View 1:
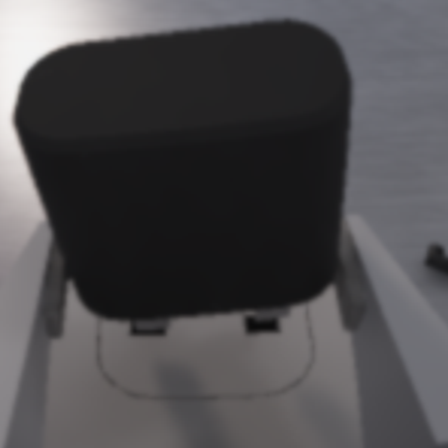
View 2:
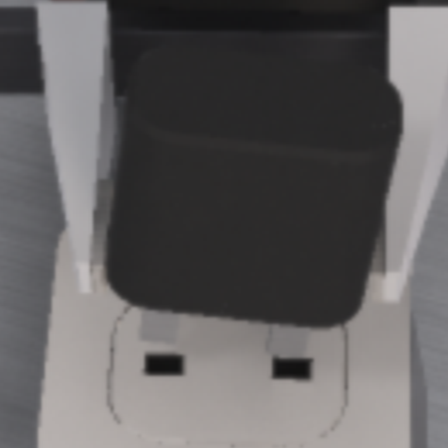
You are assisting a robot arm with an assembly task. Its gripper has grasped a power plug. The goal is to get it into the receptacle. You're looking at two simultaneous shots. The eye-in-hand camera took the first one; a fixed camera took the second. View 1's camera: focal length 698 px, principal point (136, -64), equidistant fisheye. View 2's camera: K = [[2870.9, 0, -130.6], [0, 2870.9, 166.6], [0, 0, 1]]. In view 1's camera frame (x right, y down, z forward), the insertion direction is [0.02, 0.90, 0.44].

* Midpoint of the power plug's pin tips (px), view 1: (212, 317)
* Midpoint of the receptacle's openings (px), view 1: (205, 325)
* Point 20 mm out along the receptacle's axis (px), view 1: (211, 266)
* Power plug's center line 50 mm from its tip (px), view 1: (187, 136)
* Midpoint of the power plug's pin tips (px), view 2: (221, 342)
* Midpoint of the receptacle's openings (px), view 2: (227, 366)
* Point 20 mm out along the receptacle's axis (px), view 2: (225, 296)
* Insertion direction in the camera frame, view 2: [0.11, 0.64, 0.76]
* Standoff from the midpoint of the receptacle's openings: 0.005 m
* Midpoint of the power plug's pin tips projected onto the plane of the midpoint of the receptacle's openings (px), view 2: (222, 360)
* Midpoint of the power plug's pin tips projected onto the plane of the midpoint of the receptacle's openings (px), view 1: (210, 331)

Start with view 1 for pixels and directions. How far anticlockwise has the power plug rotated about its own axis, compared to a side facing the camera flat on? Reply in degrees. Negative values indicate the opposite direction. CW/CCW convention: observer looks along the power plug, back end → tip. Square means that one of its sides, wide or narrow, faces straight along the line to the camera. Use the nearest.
-4

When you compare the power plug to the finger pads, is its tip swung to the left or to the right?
Right

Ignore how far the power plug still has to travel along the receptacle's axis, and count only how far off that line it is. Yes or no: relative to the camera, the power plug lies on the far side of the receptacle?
No

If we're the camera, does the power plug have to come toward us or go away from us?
away from us

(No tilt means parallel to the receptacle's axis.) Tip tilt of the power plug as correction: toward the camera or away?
As correction, the tip should be tilted 4° toward the camera.

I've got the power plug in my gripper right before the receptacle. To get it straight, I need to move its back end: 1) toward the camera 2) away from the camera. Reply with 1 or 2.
2

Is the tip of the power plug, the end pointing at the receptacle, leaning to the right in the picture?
Yes

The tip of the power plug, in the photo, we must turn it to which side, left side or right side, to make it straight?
left

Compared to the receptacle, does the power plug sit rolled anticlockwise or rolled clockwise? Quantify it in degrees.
0°
